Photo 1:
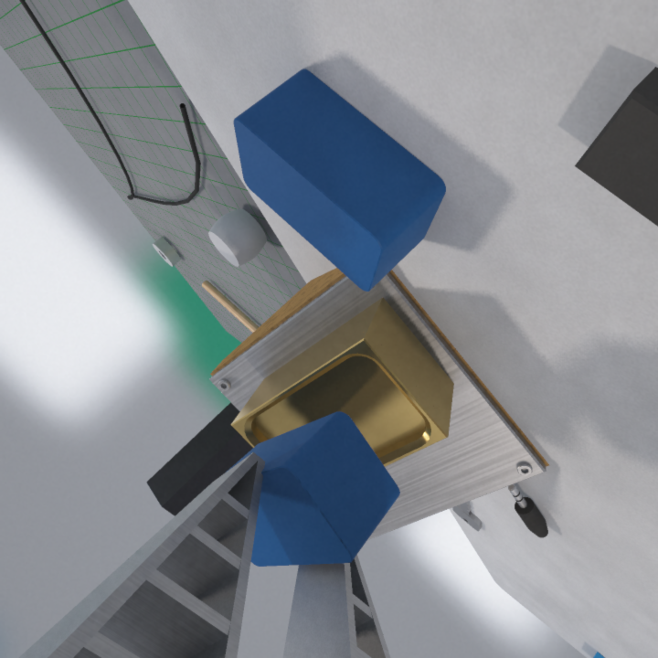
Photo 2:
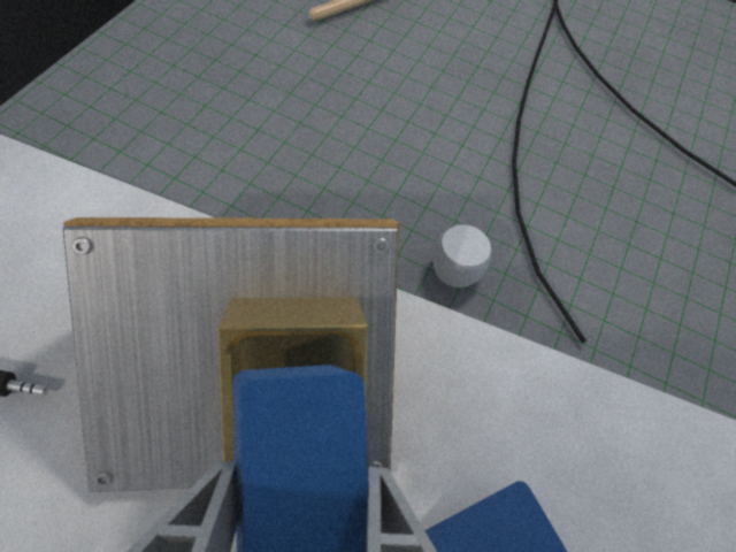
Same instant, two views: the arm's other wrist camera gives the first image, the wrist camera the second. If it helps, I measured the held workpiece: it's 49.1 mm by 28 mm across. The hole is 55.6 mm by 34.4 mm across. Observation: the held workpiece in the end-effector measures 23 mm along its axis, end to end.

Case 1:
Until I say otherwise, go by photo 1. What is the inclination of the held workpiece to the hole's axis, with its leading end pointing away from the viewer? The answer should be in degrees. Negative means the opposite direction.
-10
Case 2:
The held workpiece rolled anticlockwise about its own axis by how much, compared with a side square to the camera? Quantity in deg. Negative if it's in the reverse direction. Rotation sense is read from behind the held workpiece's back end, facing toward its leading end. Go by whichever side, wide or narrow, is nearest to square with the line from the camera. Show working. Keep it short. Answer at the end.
Across its leading end, its midline runs from [293, 428] to [347, 505]
Square to the camera, that would run from [287, 433] to [355, 502]
So it's rolled about 18° clockwise
So: -18
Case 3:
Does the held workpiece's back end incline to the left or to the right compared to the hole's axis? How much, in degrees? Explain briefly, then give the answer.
Leading end at [320, 467]
20 mm back along its center line: [276, 514]
If it were straight, that would be at [298, 520]
The difference has a component of 22.8 px to the left
At about 3.8 px/mm, that's 22.8 / 3.8 = 6.0 mm
Its back end leans asin(6.0 / 20) = 17° that way, so its leading end points to the right
So: Left, 17 degrees
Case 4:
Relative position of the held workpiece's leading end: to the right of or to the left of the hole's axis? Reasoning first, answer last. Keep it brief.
Leading end at [320, 467], hole at [331, 431]
Gap along the axis ≈ 16.5 mm
Pushed straight in, it lands at [335, 432]
Its miss has a component of 4.0 px to the right
Scale that way ≈ 3.1 px/mm
Offset = 4.0 / 3.1 = 1.3 mm
So: Right
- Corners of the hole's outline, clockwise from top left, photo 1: [241, 428], [362, 351], [434, 434], [307, 495]
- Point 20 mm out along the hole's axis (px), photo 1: [313, 474]
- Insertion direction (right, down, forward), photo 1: [0.26, -0.45, 0.85]
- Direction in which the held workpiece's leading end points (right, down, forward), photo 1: [0.57, -0.44, 0.70]
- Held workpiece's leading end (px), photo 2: [290, 463]
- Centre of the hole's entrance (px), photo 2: [294, 429]
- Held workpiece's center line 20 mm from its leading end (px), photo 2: [304, 484]
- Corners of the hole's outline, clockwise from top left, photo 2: [229, 338], [356, 335], [353, 513], [235, 519]
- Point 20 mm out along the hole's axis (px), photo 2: [294, 468]
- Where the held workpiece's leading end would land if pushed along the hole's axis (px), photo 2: [290, 432]
